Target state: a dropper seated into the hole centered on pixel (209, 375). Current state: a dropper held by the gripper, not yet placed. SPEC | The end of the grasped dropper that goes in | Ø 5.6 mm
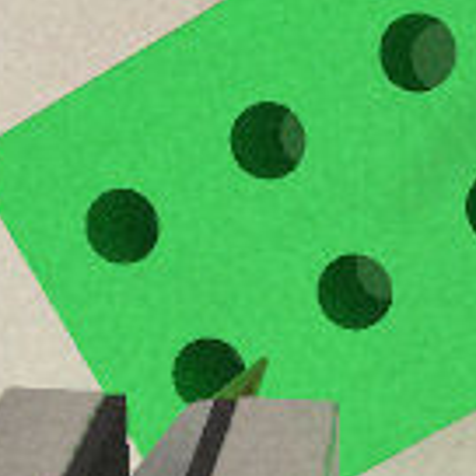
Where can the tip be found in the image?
(263, 361)
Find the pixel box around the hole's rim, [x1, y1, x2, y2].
[172, 337, 246, 412]
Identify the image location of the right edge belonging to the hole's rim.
(246, 375)
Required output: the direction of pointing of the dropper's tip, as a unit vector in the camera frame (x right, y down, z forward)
[0.04, -0.24, 0.97]
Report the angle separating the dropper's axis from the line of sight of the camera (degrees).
13
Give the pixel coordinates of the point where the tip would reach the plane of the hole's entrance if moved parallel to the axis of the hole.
(296, 337)
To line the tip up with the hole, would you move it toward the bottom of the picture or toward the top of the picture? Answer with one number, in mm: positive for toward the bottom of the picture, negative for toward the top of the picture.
4.6
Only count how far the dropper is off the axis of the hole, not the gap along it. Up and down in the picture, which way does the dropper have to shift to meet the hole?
Down
